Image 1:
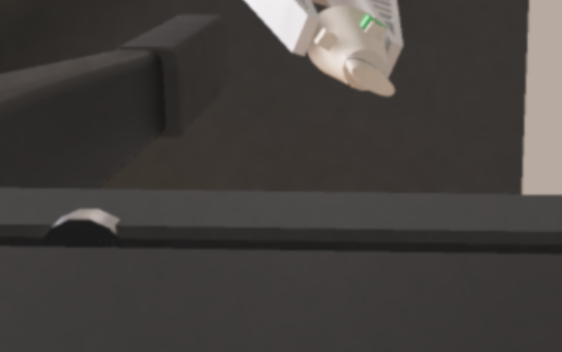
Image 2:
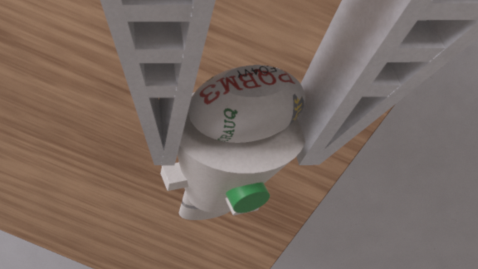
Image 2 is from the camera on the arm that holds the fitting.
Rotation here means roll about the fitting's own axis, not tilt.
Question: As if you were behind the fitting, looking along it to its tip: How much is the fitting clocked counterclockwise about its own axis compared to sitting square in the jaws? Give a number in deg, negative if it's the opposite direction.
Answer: 14

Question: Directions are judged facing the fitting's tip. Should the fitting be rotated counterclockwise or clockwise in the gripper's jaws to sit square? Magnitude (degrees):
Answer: 14 degrees counterclockwise

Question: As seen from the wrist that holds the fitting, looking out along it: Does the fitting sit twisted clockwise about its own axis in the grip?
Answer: no
